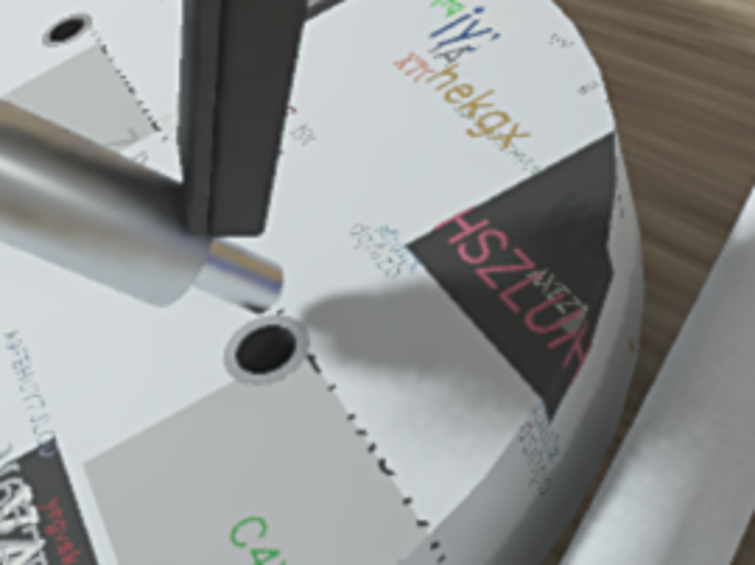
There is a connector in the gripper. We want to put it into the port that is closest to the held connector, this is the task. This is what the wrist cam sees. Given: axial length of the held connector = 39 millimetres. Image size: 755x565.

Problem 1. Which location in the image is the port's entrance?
[265, 349]
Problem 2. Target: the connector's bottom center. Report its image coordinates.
[272, 290]
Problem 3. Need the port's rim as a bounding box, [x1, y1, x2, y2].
[235, 324, 297, 375]
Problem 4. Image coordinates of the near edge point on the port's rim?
[276, 371]
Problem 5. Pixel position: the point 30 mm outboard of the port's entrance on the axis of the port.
[145, 114]
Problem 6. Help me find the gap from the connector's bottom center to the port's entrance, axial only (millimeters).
3.7
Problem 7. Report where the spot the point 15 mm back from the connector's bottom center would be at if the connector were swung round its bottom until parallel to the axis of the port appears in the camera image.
[217, 177]
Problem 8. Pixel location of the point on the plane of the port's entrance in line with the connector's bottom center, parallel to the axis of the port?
[284, 315]
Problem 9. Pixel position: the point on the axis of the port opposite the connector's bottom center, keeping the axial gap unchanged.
[253, 324]
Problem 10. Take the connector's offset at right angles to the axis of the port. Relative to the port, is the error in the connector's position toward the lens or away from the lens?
Away from the lens
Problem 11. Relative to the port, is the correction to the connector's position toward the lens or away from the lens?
Toward the lens
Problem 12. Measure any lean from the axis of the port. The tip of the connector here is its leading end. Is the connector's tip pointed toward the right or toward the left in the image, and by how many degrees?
Toward the right, 34°
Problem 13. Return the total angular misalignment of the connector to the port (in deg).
34
